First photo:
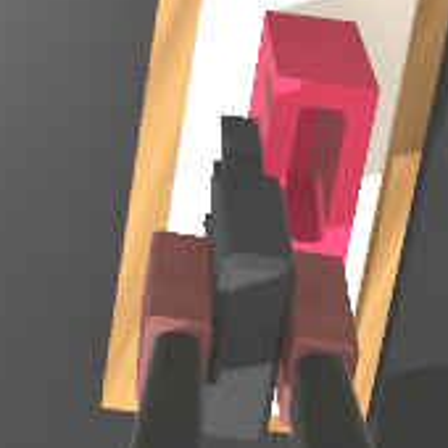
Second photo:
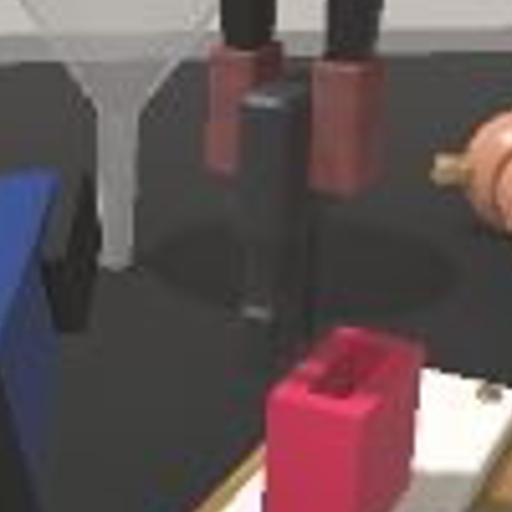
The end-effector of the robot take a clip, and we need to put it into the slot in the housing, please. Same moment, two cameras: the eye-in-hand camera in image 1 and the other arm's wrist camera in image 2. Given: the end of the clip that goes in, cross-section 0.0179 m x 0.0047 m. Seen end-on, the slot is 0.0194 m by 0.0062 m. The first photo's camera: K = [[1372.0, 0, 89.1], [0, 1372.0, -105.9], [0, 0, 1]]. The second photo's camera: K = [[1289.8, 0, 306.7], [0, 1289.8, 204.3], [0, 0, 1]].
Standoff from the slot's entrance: 0.2 mm
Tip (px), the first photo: [229, 172]
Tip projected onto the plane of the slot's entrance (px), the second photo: [279, 354]
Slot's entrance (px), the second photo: [351, 368]
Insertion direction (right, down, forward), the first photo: [0.06, -0.28, 0.96]
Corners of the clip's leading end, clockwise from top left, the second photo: [239, 371], [287, 329], [316, 336], [270, 378]
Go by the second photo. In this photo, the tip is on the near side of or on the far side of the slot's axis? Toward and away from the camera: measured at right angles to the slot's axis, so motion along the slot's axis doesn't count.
Far side
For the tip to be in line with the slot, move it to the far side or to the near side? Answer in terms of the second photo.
Near side
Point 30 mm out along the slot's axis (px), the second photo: [369, 160]
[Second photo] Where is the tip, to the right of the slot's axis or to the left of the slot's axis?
Left
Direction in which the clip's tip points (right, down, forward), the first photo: [0.06, -0.28, 0.96]
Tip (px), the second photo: [279, 353]
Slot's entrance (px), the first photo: [311, 176]
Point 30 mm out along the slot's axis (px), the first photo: [339, 309]
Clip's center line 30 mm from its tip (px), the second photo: [293, 147]
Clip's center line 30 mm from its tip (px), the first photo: [241, 304]
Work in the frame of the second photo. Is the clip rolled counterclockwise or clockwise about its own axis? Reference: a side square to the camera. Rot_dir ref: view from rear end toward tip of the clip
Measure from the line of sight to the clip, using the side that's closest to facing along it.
Clockwise
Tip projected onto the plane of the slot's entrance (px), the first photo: [229, 171]
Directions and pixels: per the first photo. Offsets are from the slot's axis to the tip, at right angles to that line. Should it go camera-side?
No.
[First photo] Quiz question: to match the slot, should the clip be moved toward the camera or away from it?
Away from it
